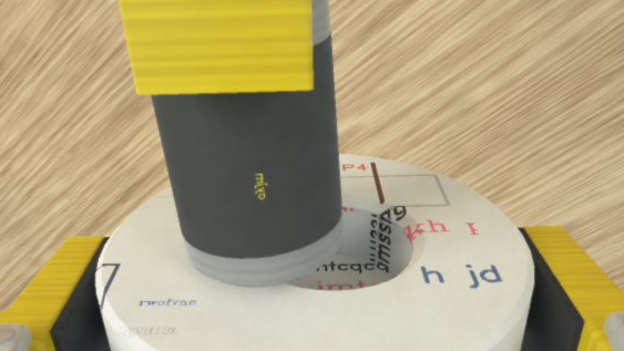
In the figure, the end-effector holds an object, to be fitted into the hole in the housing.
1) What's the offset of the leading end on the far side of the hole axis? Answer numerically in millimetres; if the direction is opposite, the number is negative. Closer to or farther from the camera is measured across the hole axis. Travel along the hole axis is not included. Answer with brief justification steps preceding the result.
Leading end at (266, 247), hole at (332, 235)
Gap along the axis ≈ 0.9 mm
Pushed straight in, it lands at (266, 251)
Its miss has a component of 13.2 px closer to the camera
Scale that way ≈ 2.8 px/mm
Offset = 13.2 / 2.8 = 4.7 mm
Answer: -4.7

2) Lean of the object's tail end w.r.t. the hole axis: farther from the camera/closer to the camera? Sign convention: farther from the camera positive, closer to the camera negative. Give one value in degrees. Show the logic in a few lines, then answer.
If it were straight, the object would be seen about 58° from end-on
It's seen about 58° from end-on
Its tail end leans 58 - 58 = 0°
Answer: 0

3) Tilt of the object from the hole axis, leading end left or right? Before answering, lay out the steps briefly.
Leading end at (266, 247)
20 mm back along its center line: (252, 147)
If it were straight, that would be at (259, 147)
The difference has a component of 7.2 px left
At about 5.92 px/mm, that's 7.2 / 5.92 = 1.2 mm
Its tail end leans asin(1.2 / 20) = 3° that way, so its leading end points right
Answer: right

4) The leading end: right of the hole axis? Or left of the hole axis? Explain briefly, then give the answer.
Leading end at (266, 247), hole at (332, 235)
Gap along the axis ≈ 0.9 mm
Pushed straight in, it lands at (266, 251)
Its miss has a component of 66.0 px left
Scale that way ≈ 5.26 px/mm
Offset = 66.0 / 5.26 = 12.5 mm
Answer: left
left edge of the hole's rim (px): (251, 238)
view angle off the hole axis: 59°
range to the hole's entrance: 11.3 cm
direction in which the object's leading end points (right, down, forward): [0.09, 0.87, 0.49]
